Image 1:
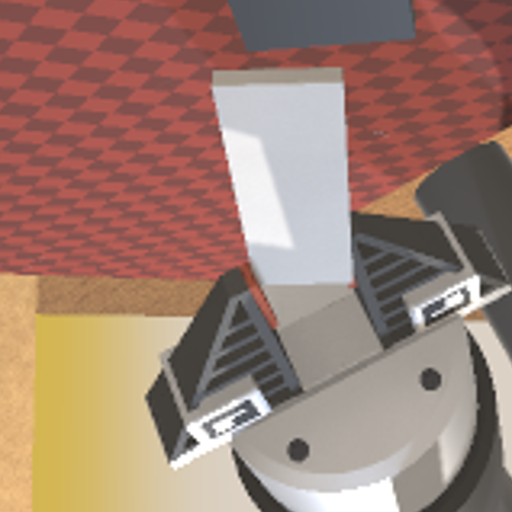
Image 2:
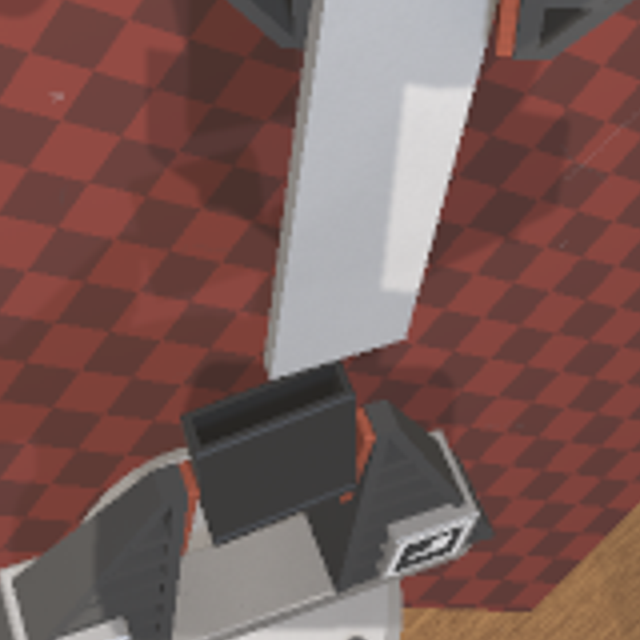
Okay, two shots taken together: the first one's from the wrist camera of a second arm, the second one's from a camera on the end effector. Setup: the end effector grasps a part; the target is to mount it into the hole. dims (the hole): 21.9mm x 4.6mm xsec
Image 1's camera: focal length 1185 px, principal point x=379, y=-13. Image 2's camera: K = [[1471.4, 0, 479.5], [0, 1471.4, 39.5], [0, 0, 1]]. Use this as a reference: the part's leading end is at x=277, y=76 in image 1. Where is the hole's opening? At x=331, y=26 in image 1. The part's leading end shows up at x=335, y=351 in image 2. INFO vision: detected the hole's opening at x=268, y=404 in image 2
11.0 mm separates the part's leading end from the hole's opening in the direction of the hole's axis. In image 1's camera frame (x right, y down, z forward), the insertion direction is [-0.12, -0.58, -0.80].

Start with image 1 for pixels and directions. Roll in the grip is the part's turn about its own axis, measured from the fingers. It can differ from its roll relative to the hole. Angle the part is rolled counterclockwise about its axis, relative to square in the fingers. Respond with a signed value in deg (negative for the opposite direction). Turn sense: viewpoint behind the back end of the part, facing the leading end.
24
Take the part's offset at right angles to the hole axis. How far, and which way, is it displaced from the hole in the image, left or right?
10.0 mm left
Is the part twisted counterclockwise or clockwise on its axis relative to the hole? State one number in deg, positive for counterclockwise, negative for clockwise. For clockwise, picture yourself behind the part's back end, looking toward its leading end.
-1
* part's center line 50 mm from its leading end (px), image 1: x=296, y=216
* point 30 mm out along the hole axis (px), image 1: x=359, y=126
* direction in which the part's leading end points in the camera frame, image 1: [0.00, -0.59, -0.81]
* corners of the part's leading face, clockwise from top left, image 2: x=263, y=362, x=397, y=322, x=405, y=339, x=270, y=380
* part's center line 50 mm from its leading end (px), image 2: x=379, y=139
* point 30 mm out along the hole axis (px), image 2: x=257, y=305
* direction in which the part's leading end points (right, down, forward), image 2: [-0.17, 0.65, 0.74]
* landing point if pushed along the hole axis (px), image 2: x=336, y=384
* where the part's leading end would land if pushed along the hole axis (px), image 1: x=263, y=37
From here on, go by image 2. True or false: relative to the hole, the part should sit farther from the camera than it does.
False
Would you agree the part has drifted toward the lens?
No
